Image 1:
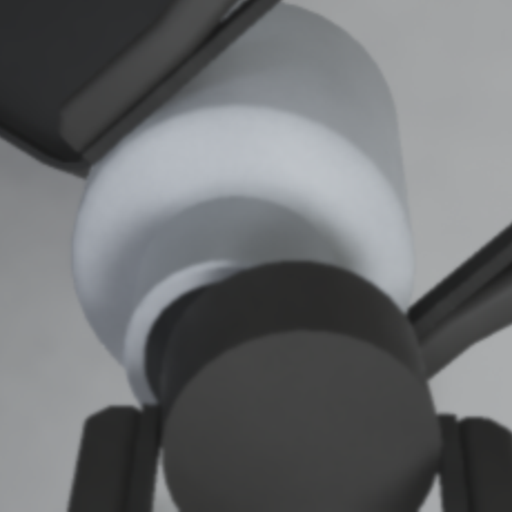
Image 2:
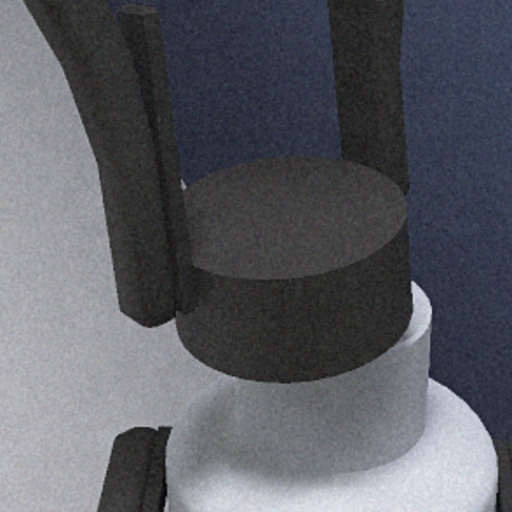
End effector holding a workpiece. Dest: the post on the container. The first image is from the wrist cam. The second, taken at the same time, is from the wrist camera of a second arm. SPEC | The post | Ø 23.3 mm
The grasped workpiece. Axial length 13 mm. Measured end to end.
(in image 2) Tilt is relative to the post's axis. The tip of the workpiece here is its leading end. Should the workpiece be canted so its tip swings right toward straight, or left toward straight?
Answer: Left

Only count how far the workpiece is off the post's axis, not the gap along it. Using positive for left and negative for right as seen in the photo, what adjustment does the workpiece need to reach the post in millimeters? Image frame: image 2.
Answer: -4.4 mm

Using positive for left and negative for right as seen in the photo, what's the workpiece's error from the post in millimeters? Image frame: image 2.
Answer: +4.4 mm

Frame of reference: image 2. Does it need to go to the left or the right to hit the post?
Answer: right

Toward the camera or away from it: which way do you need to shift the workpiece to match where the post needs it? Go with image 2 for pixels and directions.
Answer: Away

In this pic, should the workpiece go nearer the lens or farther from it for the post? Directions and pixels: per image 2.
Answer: Farther

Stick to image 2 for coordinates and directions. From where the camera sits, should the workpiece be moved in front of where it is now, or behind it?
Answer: behind

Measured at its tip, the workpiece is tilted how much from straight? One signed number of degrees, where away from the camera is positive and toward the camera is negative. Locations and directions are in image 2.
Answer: +2°

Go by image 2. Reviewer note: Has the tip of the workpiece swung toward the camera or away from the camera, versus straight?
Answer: The tip has swung 2° away from the camera.
